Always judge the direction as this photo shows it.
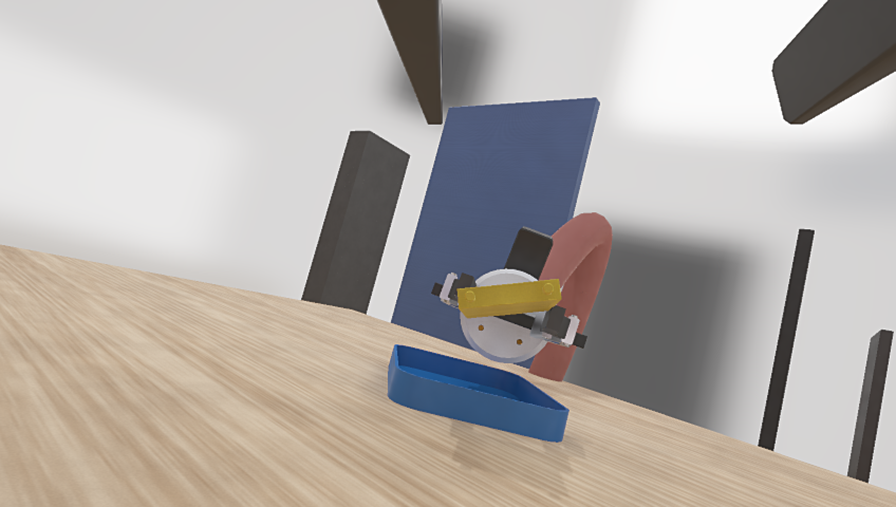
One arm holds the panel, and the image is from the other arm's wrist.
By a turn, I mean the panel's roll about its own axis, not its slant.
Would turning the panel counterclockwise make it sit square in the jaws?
No

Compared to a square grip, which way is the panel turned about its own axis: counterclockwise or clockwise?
Counterclockwise
